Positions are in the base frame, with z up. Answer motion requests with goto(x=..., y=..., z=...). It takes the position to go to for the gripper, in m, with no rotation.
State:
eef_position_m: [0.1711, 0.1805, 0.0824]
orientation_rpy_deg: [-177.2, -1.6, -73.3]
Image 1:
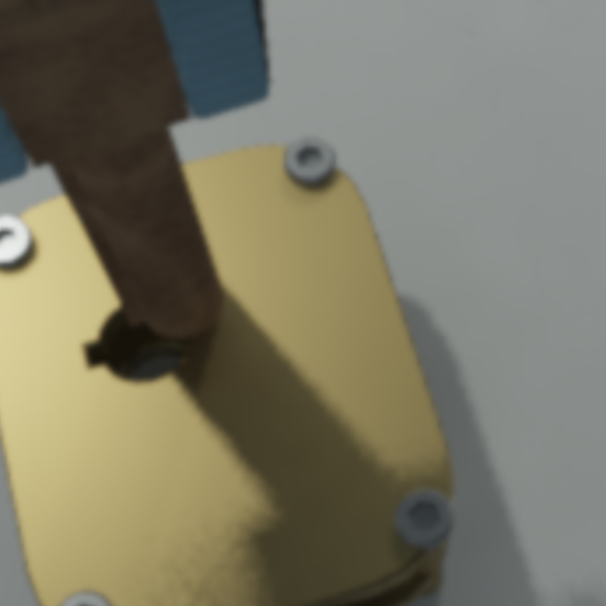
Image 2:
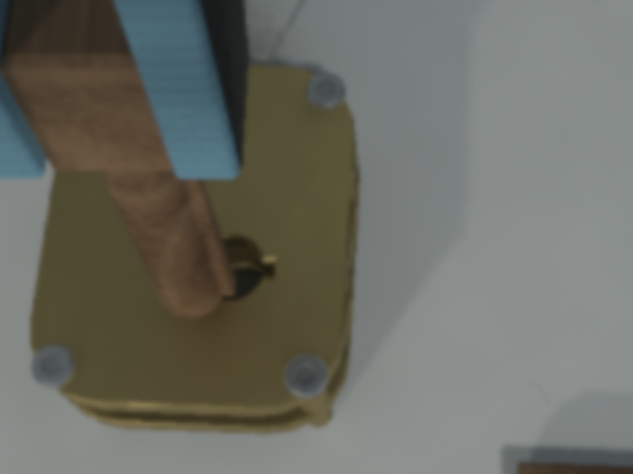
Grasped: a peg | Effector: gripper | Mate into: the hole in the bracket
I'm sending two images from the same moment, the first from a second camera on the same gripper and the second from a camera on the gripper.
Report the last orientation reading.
[-177.2, -1.6, -73.3]

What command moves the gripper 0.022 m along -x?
goto(x=0.1491, y=0.1805, z=0.0824)
